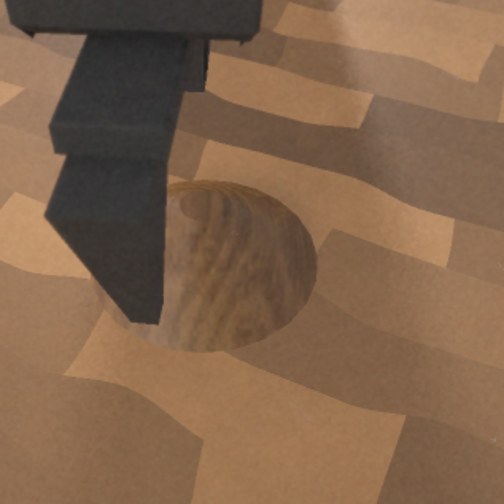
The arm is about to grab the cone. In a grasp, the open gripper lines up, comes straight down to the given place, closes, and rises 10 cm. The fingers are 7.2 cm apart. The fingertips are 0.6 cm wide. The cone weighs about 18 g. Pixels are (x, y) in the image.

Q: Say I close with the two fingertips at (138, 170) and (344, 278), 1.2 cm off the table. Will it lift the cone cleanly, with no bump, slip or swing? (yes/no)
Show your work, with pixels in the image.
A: Way in: clear.
The fingers overlap it by 1.0 cm from their tips.
They meet a corner or a slope.
That's too steep for friction to hold.
Answer: no
